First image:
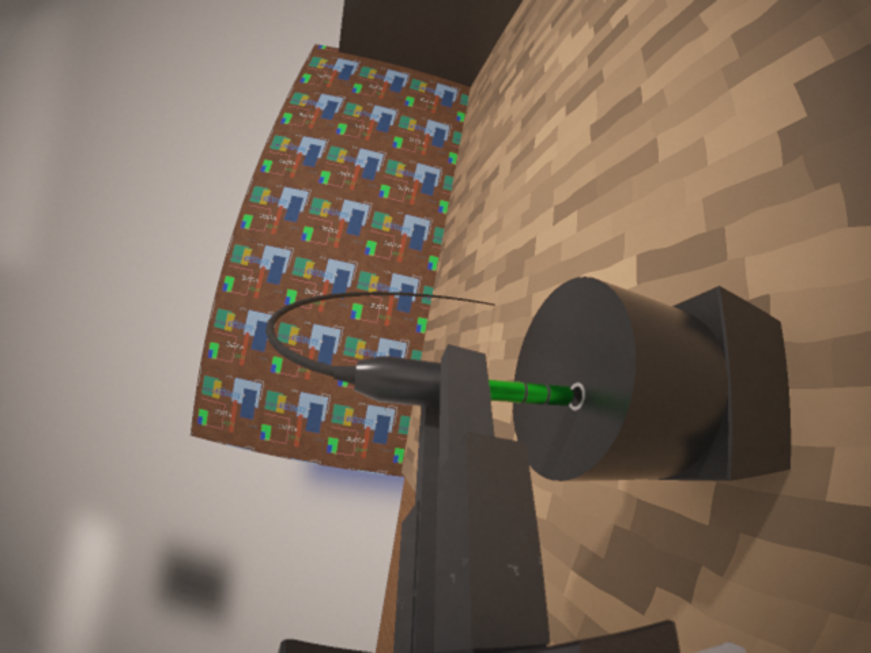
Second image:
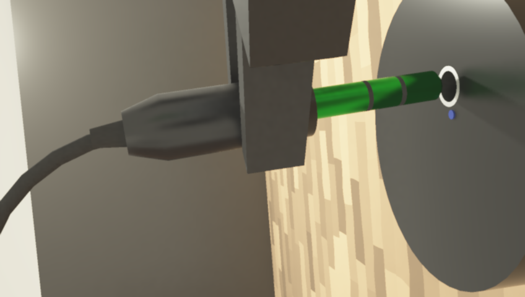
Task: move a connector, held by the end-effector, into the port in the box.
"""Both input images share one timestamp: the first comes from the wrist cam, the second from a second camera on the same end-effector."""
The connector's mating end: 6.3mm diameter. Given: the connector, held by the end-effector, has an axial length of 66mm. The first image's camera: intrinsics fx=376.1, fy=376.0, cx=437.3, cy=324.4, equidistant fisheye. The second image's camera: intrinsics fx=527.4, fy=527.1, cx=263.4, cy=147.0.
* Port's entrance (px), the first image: [576, 396]
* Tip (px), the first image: [570, 396]
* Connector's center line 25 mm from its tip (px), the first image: [497, 390]
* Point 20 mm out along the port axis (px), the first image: [523, 388]
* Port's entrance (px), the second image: [448, 86]
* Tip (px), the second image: [436, 84]
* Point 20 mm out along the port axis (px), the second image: [361, 92]
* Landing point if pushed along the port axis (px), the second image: [448, 83]
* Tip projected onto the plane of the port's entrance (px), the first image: [577, 397]
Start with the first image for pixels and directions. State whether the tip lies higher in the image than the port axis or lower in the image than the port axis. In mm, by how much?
0.2 mm lower
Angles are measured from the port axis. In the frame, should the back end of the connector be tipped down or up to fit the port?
up
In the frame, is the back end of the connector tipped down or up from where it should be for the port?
down
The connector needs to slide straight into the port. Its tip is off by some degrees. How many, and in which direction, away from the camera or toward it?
4 degrees, toward the camera.
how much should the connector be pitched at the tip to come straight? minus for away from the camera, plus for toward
-4°
